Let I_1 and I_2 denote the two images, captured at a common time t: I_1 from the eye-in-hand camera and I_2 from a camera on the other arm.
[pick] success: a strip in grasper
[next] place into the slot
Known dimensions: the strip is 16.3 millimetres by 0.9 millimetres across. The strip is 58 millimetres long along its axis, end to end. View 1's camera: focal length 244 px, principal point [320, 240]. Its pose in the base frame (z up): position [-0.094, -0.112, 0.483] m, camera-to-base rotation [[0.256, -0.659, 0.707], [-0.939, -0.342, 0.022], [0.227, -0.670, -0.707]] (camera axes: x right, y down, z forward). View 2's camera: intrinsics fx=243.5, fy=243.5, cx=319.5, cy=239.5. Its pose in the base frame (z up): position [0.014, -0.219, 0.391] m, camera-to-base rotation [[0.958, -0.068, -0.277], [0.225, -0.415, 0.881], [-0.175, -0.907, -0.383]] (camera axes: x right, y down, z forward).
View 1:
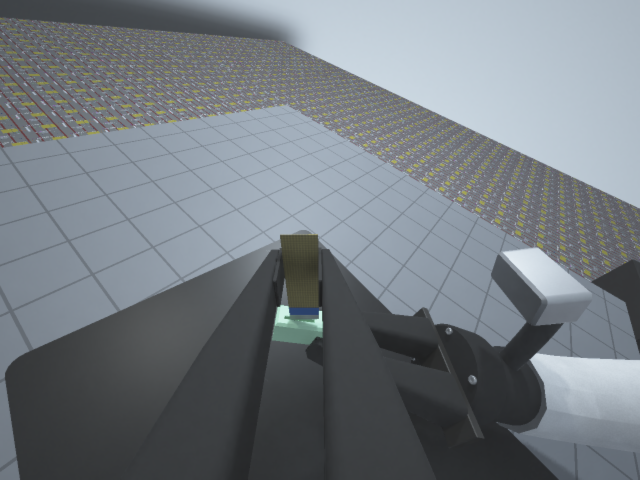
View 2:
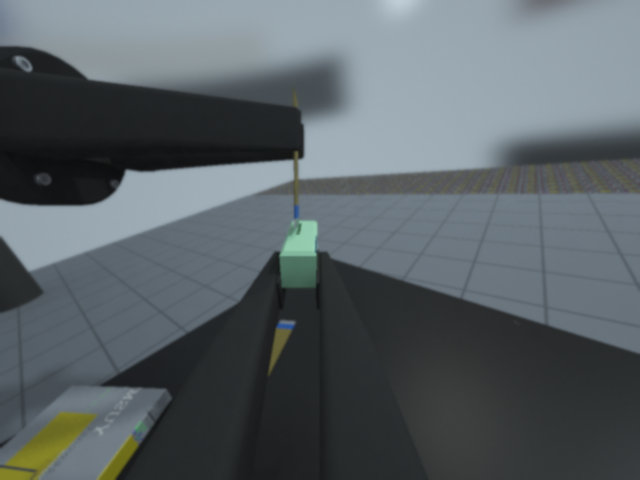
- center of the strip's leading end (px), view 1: [304, 318]
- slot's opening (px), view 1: [299, 319]
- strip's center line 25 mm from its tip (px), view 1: [302, 288]
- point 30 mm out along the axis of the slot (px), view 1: [310, 283]
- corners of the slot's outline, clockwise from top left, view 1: [284, 315], [314, 319], [314, 322], [284, 318]
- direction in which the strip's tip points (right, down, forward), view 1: [0.00, 0.81, 0.59]
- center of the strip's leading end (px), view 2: [296, 226]
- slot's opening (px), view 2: [298, 228]
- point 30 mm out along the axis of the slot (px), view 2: [296, 164]
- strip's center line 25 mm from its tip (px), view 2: [296, 172]
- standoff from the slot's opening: 2.0 mm
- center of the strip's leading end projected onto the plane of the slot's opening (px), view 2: [296, 230]
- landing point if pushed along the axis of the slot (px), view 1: [303, 320]
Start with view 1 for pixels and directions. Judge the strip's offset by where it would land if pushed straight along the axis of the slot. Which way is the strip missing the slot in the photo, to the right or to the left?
It's missing it to the right.
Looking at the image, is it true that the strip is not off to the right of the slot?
No
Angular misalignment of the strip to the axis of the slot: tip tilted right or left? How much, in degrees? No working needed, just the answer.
13° right
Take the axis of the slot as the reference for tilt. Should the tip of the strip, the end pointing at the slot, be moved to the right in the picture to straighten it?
No
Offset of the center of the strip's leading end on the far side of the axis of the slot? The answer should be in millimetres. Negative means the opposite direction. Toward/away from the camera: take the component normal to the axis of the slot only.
-0.2
